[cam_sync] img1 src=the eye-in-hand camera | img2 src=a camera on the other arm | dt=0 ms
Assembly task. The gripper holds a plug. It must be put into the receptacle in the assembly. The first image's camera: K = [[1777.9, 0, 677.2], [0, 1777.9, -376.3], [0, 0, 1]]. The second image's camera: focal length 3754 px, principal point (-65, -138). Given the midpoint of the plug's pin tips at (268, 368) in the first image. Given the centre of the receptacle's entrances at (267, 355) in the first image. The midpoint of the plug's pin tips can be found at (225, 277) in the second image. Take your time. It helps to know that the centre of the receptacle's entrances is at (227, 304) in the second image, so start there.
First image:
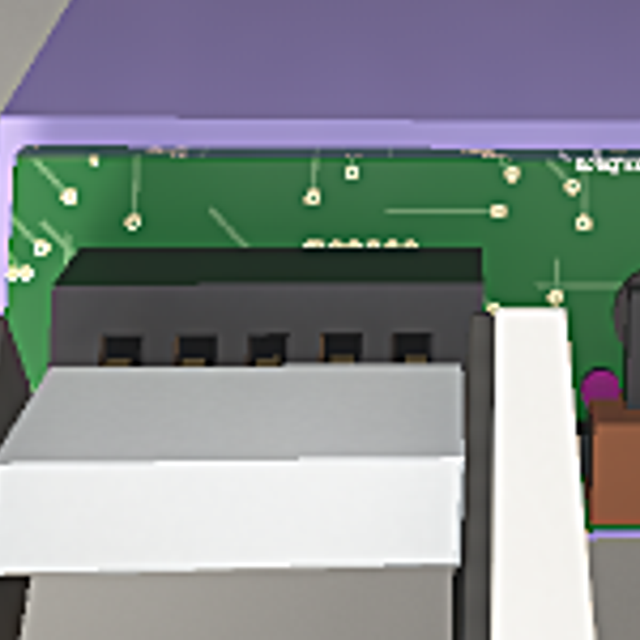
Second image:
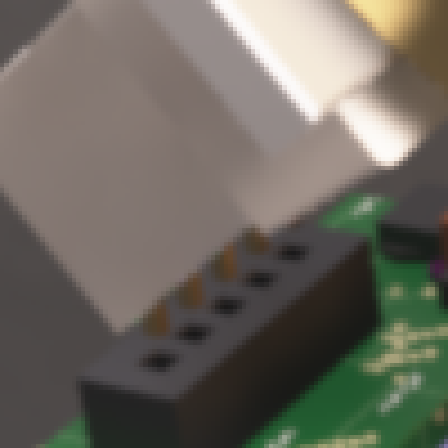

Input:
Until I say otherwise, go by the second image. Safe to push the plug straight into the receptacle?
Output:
Yes. It's lined up and straight, so slide it straight in.

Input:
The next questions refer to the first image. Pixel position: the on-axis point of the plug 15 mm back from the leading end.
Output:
(245, 454)

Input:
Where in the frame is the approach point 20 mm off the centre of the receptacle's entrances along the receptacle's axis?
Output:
(236, 471)

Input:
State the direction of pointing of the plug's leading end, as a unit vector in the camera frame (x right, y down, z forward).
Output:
[-0.13, 0.06, 0.99]

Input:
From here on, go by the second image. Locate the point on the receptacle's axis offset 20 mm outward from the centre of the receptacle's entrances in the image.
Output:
(194, 91)

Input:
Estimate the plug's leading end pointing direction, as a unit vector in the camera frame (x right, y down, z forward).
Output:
[0.16, 0.92, 0.35]

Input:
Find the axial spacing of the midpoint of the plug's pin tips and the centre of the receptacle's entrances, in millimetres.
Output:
2

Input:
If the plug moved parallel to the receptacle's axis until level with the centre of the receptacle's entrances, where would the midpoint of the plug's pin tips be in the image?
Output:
(229, 303)

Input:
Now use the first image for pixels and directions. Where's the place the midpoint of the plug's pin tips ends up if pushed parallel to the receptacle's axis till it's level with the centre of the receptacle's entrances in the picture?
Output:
(271, 356)

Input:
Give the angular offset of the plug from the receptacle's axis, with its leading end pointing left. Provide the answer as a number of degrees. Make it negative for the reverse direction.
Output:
-0.1
